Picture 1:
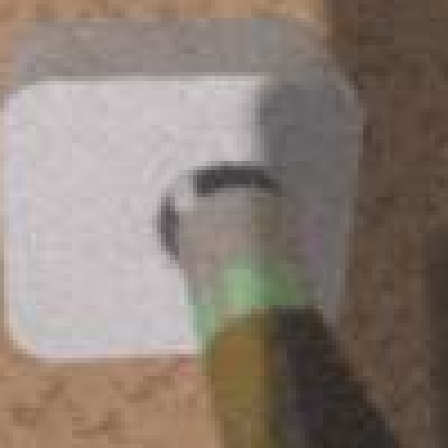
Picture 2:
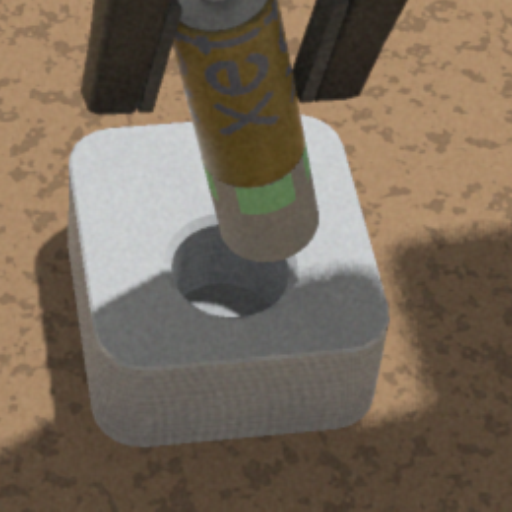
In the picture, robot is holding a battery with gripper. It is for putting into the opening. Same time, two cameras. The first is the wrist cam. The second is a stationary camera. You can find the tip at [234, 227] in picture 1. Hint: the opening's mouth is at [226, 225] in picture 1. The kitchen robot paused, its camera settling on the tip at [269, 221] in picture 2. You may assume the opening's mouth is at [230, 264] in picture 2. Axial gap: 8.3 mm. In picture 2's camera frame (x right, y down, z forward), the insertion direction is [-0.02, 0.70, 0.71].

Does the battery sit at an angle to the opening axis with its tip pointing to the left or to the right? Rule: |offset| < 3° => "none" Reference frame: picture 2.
right
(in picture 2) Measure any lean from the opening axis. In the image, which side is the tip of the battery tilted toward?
Right
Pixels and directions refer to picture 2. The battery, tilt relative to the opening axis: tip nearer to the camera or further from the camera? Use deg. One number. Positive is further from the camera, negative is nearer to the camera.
6
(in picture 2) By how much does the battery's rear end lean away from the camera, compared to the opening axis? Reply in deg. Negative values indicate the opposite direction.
-6
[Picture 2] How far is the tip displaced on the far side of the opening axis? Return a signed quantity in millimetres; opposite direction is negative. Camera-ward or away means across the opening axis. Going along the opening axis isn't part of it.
1.9
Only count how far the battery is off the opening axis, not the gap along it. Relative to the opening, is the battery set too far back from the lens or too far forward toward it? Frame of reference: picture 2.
Too far back from the lens, 1.9 mm.
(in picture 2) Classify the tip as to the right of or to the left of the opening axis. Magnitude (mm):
right, 4.8 mm
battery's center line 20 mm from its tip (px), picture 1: [271, 364]
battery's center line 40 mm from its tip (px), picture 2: [229, 42]
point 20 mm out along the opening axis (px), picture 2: [240, 174]
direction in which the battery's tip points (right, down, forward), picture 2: [0.20, 0.63, 0.75]
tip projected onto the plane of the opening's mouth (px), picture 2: [264, 258]
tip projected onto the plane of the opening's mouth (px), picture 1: [223, 191]
